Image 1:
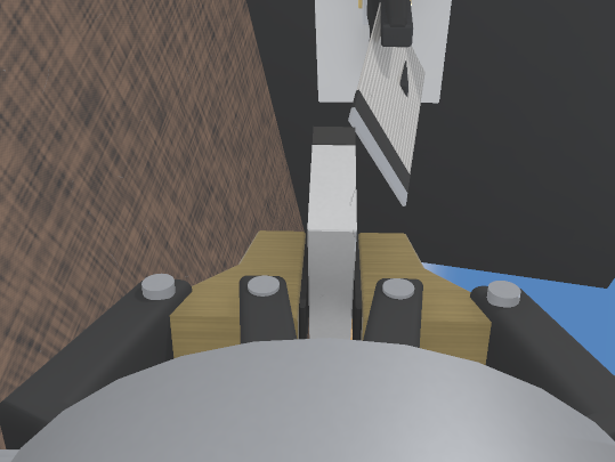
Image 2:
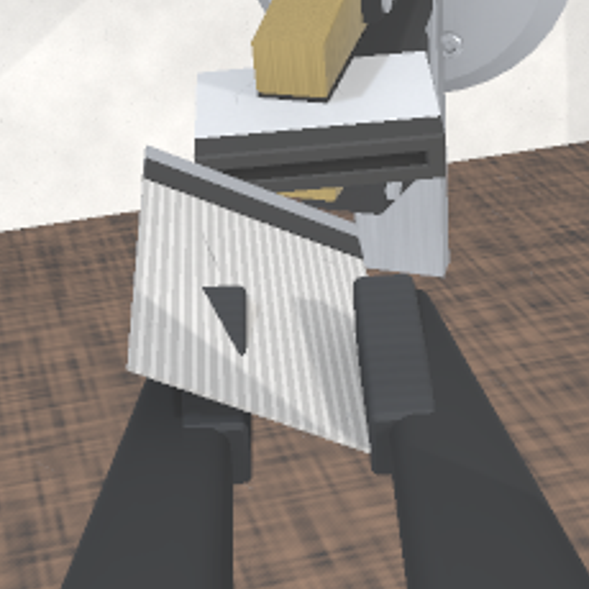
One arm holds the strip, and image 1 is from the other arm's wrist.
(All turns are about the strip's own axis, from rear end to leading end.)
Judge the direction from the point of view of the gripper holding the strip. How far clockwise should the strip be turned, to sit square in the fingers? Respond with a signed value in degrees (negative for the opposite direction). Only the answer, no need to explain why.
-27
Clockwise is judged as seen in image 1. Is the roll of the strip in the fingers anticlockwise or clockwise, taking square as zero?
anticlockwise
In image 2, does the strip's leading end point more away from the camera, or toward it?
away
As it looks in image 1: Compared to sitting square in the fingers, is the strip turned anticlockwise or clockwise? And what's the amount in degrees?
27° anticlockwise
